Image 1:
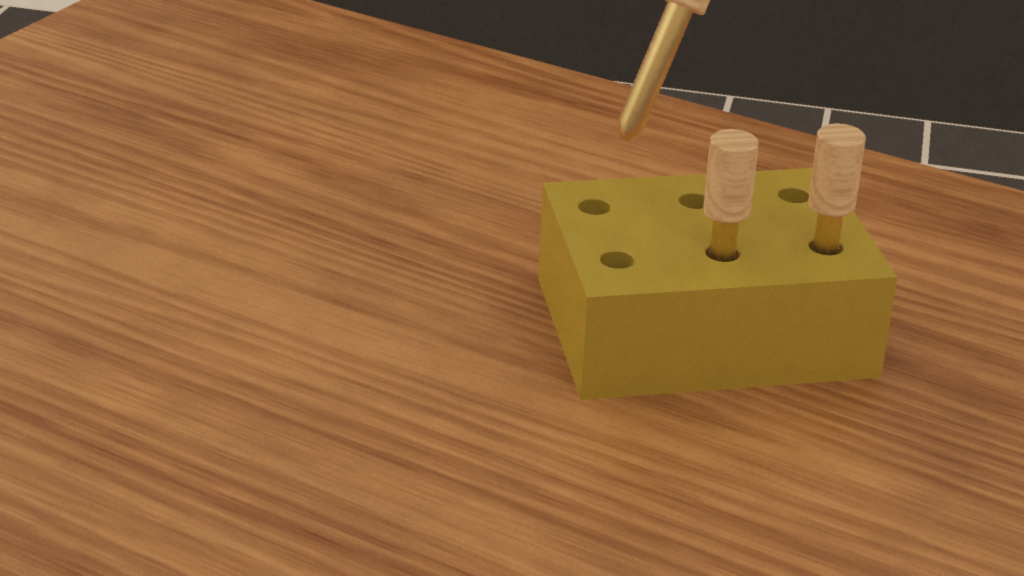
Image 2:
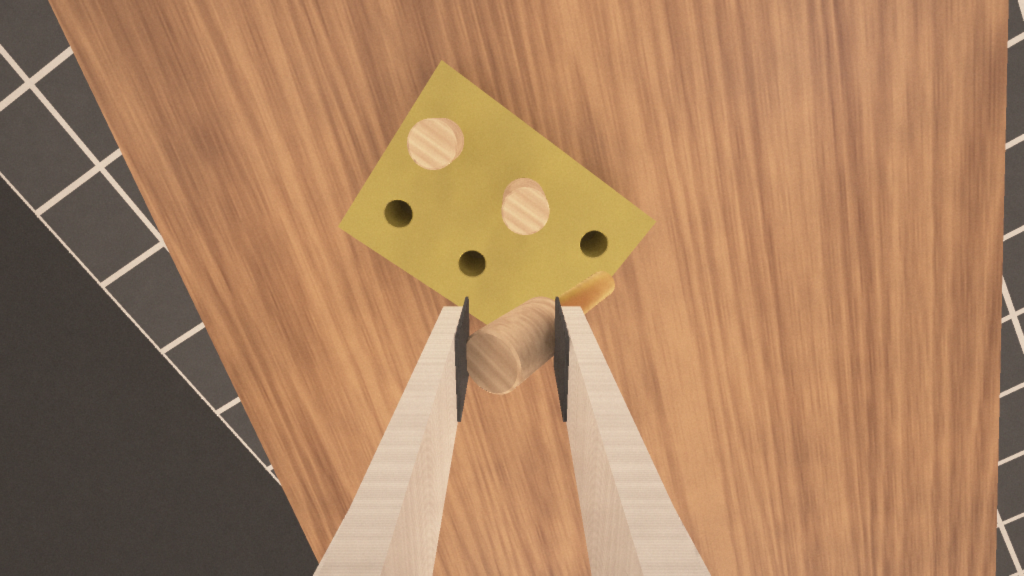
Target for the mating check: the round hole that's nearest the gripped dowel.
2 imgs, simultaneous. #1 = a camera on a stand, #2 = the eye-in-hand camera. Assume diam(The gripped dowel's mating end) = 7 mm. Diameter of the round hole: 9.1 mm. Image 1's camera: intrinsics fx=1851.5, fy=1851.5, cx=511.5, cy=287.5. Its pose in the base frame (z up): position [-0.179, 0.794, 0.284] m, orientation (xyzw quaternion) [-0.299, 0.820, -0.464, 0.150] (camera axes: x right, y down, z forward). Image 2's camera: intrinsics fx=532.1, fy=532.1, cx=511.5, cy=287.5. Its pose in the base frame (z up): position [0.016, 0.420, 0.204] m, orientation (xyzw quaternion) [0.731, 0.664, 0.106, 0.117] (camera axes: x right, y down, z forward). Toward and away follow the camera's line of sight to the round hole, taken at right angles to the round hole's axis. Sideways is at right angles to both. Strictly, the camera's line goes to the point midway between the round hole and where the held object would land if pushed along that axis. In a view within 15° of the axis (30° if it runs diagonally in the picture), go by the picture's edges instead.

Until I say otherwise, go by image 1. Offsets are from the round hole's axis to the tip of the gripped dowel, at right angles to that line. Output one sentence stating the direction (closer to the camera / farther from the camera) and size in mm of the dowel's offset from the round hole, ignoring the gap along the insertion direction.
The dowel is 1.8 mm farther from the camera.
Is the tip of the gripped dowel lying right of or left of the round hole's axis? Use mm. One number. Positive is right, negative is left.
-0.4
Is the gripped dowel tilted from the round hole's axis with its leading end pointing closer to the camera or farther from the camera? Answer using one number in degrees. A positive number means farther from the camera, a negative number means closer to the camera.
-25
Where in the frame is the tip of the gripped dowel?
x=624, y=139
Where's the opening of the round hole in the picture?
x=617, y=259
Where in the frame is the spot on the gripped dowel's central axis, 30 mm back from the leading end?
x=670, y=30
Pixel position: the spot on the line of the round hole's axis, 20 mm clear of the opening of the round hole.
x=621, y=193
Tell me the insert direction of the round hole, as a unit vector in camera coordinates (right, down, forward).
[-0.03, 0.85, 0.52]
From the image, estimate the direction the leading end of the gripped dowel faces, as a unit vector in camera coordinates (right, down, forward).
[-0.38, 0.91, 0.13]
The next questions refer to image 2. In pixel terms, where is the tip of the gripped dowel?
x=608, y=279
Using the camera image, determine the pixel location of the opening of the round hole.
x=593, y=244
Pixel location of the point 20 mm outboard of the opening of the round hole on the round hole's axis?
x=603, y=260
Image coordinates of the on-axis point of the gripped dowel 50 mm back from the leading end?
x=513, y=346
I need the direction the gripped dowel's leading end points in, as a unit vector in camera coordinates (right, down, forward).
[0.51, -0.27, 0.81]
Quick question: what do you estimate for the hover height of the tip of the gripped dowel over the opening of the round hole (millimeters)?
34.7 mm
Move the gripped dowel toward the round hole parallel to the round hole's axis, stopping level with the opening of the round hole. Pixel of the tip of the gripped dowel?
x=590, y=248
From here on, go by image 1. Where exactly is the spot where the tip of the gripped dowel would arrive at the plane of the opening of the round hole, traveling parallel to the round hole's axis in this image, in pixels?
x=616, y=255
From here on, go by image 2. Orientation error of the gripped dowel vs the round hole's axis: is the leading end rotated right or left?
Right
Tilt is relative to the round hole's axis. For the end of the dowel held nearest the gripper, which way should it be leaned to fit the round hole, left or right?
right
